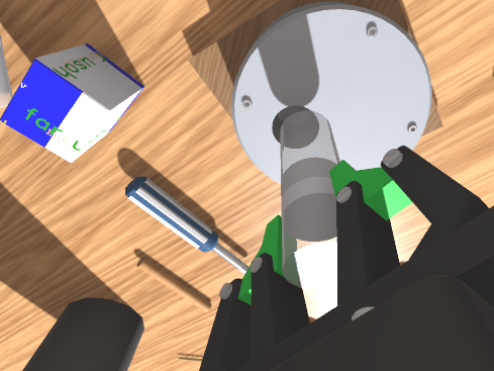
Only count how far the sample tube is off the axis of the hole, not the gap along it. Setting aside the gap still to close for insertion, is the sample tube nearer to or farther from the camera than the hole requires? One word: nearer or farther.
nearer
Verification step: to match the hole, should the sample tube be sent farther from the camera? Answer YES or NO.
YES
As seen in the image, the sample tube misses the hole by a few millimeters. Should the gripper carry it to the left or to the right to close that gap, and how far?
To the left, 5 mm
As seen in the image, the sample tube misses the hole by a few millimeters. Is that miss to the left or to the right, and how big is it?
To the right, 5 mm
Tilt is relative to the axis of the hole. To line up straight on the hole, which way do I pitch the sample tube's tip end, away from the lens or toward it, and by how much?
Away from the lens, 7.6°
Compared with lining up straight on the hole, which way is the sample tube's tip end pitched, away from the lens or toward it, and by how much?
Toward the lens, 7.6°
